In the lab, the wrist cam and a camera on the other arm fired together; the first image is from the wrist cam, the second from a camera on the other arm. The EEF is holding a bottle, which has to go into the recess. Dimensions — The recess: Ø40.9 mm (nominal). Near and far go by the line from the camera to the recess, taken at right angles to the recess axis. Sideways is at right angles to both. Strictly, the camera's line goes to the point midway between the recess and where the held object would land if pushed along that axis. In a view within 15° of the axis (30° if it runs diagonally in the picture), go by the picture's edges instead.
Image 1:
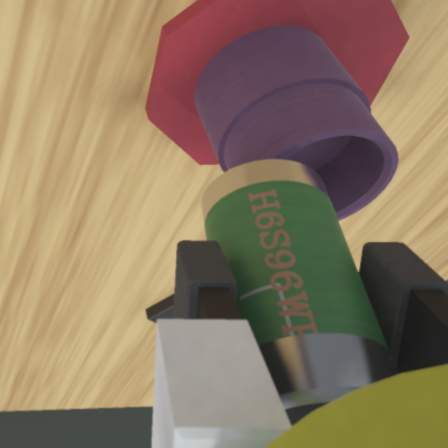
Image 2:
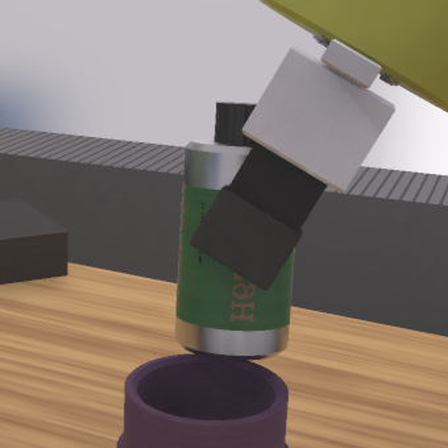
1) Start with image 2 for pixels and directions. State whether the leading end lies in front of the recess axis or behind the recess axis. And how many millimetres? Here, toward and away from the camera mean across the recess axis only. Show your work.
Image 2: leading end at (230, 346), recess at (206, 386)
Image 1: leading end at (260, 194), recess at (320, 185)
Let g be the gap along the axis, d the offset away from image 2's camera, and s the offset to the right in image 2
s ≈ 6.7 mm
In image 2 it looks 12.7 mm out along the axis: 0.91 g + 0.42 d - 0.01 s = 12.7
In image 1 it looks -16.1 mm across the axis (right is positive): -0.9 d + 0.45 s = -16.1
Solving: g = 4.2 mm, d = 21.2 mm
Answer: 21.2 mm behind
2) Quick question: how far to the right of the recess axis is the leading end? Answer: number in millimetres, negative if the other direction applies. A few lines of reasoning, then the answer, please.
Leading end at (230, 346), recess at (206, 386)
Gap along the axis ≈ 4.0 mm
Pushed straight in, it lands at (230, 358)
Its miss has a component of 22.0 px to the right
Scale that way ≈ 3.29 px/mm
Offset = 22.0 / 3.29 = 6.7 mm
Answer: 6.7
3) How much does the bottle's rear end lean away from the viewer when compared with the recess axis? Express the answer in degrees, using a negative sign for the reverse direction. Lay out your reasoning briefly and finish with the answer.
Leading end at (230, 346)
50 mm back along its center line: (240, 187)
If it were straight, that would be at (239, 191)
The difference has a component of 5.8 px away from the viewer
At about 0.82 px/mm, that's 5.8 / 0.82 = 7.1 mm
Its rear end leans asin(7.1 / 50) = 8° that way, so its leading end points toward the viewer
Answer: 8
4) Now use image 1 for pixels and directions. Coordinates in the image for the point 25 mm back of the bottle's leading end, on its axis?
(280, 269)
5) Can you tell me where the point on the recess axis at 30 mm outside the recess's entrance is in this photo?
(369, 270)
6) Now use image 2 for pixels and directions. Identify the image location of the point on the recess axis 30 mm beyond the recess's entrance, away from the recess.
(211, 290)
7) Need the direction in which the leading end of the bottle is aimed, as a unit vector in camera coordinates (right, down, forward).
[-0.05, 0.98, 0.17]
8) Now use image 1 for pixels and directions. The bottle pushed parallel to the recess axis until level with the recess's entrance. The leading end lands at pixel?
(255, 184)
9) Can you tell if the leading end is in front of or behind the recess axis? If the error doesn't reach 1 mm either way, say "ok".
In front
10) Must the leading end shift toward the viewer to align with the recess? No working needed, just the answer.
No
